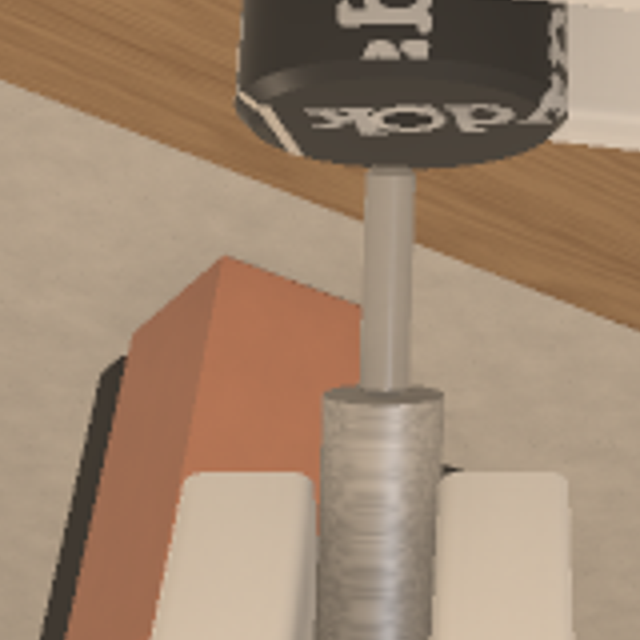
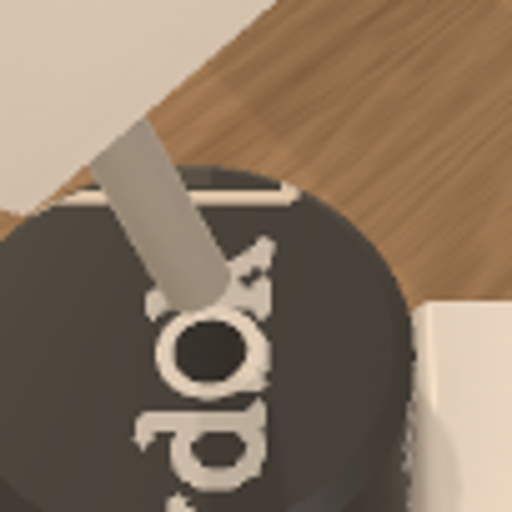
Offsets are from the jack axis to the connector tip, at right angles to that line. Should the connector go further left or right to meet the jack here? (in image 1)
right

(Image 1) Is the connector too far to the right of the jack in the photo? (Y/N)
N

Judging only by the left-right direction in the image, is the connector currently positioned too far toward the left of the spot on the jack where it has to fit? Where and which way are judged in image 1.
Yes

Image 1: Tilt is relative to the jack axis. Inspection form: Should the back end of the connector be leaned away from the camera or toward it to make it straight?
The back end should be leaned 19.3° toward the camera.

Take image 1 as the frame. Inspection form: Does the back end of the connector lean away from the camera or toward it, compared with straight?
The back end leans 19.3° away from the camera.

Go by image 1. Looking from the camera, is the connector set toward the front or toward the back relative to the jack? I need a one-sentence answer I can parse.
It is set toward the back.
